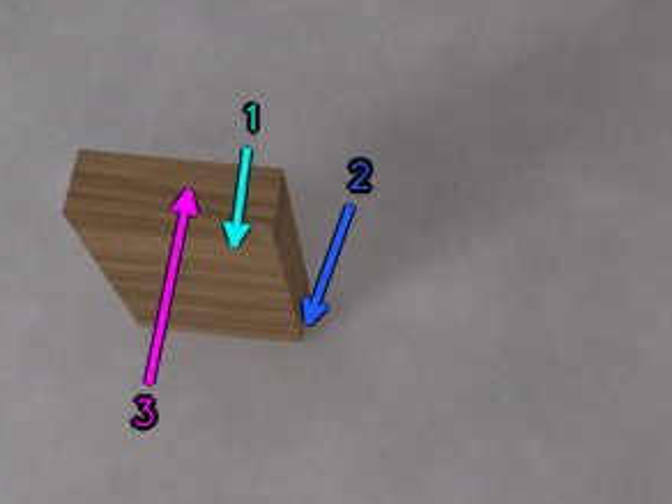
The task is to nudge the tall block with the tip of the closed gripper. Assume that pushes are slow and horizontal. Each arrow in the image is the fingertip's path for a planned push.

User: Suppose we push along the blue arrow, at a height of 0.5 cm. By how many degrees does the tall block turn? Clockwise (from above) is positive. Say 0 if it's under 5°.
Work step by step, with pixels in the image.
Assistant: The push goes from [349, 207] to [308, 320].
In the image, it goes mostly down.
The center of mass is at [203, 257]. Projected to the push's height, it's at [224, 304].
The push's line passes right of the center of mass.
Pushing down, right of the center of mass, turns it clockwise.
Answer: 27
